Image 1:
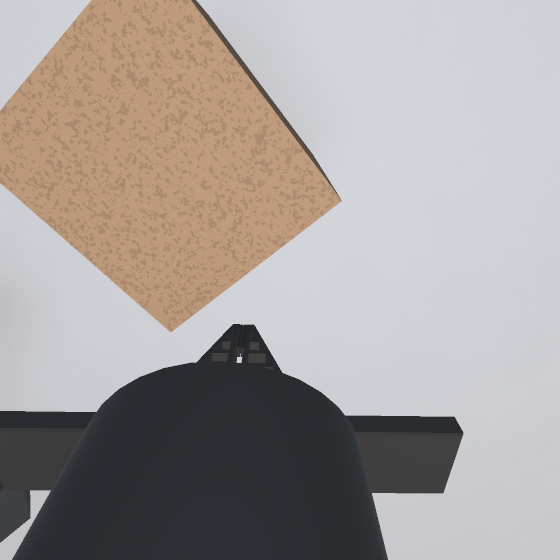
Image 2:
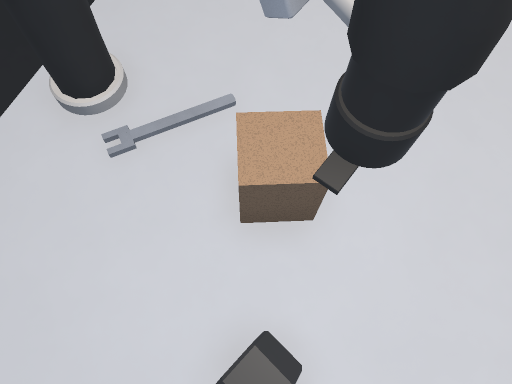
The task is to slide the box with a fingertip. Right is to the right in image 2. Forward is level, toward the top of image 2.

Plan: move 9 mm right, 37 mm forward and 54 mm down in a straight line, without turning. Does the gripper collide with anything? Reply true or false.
true
